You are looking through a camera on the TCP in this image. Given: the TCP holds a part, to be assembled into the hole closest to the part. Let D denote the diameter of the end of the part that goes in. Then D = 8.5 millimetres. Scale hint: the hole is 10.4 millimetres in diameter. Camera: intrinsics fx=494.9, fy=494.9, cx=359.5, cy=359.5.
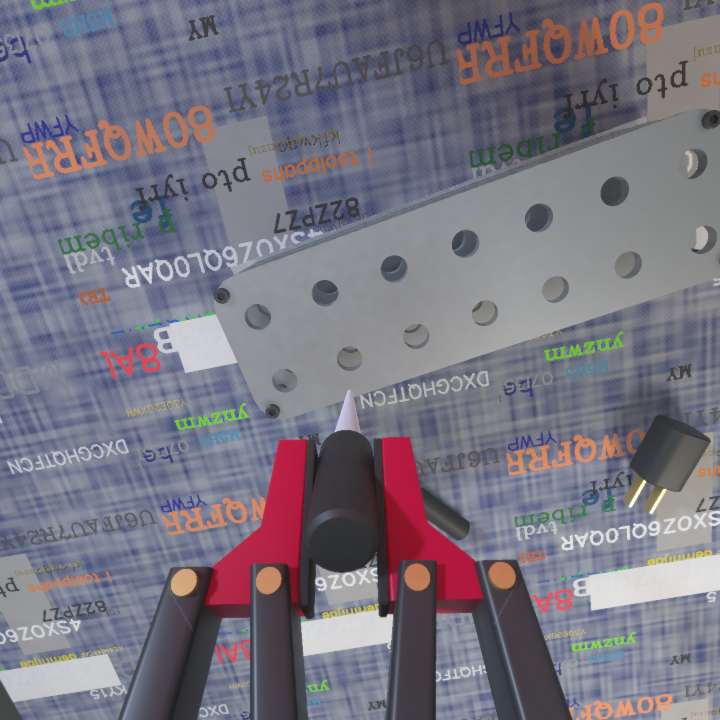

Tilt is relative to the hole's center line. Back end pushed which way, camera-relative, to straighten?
Away from the camera.
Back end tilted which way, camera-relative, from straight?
Toward the camera.
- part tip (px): (349, 392)
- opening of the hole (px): (349, 358)
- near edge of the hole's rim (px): (350, 346)
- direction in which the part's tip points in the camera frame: [0.00, -0.26, 0.97]
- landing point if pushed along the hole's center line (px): (351, 358)
